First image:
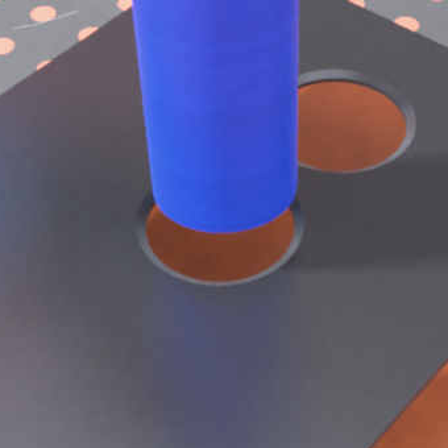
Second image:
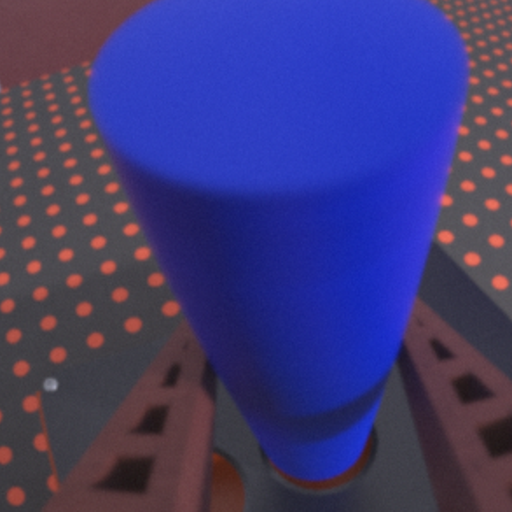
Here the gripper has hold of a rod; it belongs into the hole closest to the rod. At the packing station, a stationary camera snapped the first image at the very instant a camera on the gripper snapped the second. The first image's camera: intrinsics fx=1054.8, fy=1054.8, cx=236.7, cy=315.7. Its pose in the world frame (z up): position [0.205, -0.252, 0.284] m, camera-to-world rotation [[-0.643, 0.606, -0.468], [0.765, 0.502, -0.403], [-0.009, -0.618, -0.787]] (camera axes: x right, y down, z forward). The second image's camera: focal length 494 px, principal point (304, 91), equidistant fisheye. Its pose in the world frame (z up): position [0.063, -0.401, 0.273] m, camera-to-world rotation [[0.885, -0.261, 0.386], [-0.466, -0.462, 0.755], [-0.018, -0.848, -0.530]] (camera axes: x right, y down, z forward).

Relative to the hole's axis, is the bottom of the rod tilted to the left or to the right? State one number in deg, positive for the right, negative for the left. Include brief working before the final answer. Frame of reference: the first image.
Bottom at (224, 185)
30 mm back along its center line: (218, 61)
If it were straight, that would be at (222, 71)
The difference has a component of 3.0 px to the left
At about 5.27 px/mm, that's 3.0 / 5.27 = 0.6 mm
Its top leans asin(0.6 / 30) = 1° that way, so its bottom points to the right
Answer: 1

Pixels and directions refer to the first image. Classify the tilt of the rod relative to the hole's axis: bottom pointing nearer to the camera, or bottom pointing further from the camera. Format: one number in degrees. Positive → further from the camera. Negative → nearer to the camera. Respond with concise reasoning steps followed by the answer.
If it were straight, the rod would be seen about 45° from end-on
It's seen about 51° from end-on
Its top leans 51 - 45 = 6° further from the camera, so its bottom points nearer to the camera
Answer: -6
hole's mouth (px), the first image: (220, 221)
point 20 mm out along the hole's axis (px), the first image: (217, 153)
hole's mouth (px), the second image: (318, 441)
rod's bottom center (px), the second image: (313, 432)
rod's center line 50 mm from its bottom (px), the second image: (308, 382)
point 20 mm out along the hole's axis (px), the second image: (318, 420)
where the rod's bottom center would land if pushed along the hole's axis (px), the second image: (313, 441)
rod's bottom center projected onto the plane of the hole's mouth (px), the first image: (225, 218)
